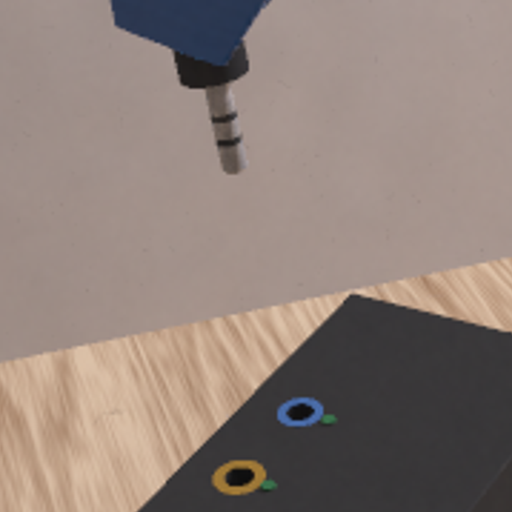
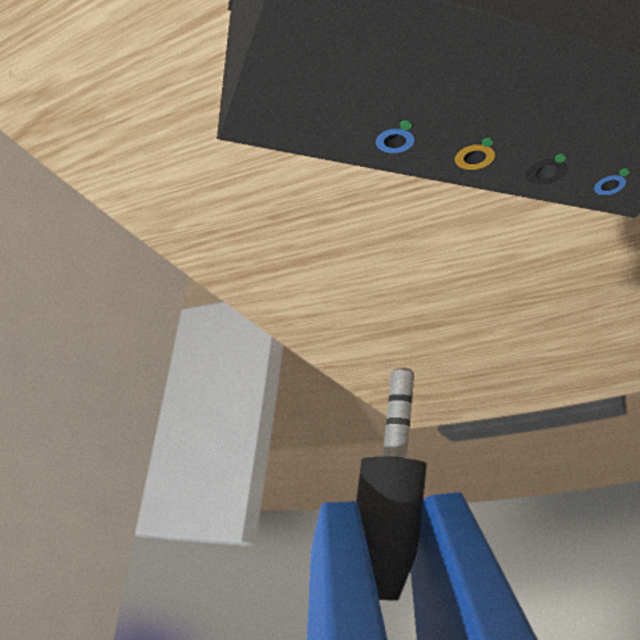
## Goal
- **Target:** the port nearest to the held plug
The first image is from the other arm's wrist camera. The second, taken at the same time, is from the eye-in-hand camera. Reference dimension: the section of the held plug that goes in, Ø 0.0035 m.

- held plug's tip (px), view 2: (403, 369)
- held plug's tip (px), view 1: (235, 170)
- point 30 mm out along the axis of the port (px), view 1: (272, 235)
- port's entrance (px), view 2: (395, 141)
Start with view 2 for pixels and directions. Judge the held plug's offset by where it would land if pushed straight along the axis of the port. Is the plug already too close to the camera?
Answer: No
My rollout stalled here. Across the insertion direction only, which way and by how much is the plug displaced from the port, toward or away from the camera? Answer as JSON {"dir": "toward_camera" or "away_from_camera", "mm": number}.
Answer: {"dir": "away_from_camera", "mm": 4}
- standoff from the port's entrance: 40 mm
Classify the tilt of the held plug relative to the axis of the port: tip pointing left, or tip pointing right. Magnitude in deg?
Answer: right, 6 degrees
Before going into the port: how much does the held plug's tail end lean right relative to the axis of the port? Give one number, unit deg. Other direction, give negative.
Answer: -6
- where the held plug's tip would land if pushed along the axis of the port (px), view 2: (390, 155)
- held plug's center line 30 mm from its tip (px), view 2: (380, 570)
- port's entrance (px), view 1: (300, 412)
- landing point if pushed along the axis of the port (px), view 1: (274, 408)
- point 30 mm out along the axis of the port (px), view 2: (406, 298)
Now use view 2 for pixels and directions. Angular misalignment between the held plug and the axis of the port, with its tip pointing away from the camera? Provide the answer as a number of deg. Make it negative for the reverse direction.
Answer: -5
